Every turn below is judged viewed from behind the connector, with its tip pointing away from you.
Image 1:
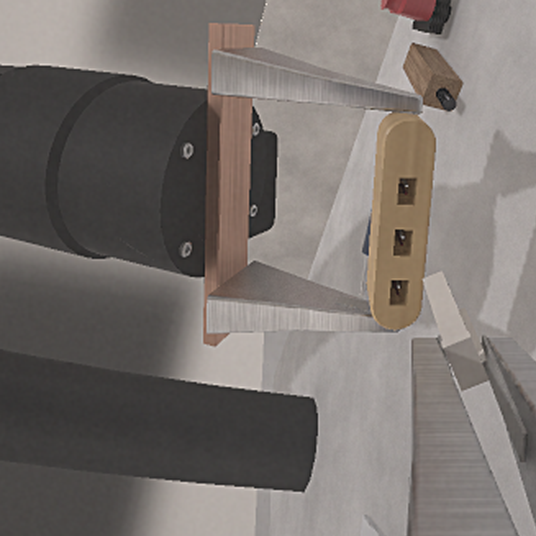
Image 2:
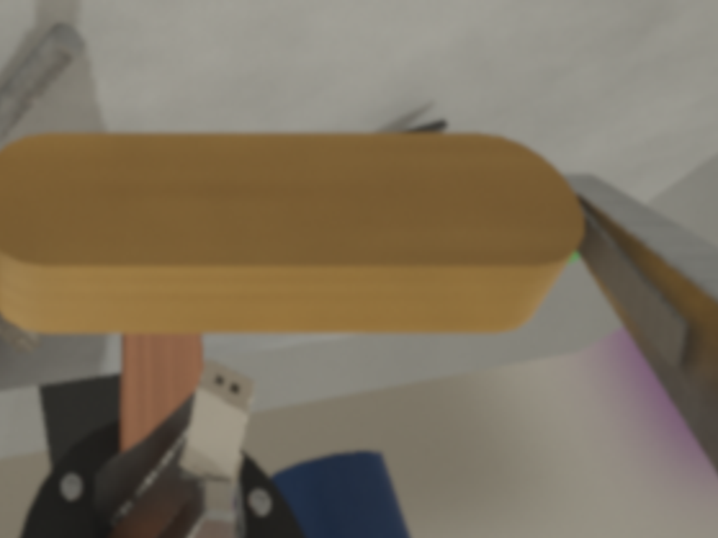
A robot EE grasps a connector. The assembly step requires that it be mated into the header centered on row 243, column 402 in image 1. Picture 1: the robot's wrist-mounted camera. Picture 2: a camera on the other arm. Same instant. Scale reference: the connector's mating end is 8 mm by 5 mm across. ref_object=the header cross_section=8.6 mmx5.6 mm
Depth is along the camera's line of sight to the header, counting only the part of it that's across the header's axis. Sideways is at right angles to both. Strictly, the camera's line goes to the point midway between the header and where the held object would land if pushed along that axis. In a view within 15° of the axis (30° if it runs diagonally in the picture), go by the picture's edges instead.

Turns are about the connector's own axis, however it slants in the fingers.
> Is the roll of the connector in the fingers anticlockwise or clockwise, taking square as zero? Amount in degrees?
Anticlockwise, 23.5 degrees
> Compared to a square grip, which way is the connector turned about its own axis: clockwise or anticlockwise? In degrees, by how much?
Anticlockwise, 23.5 degrees
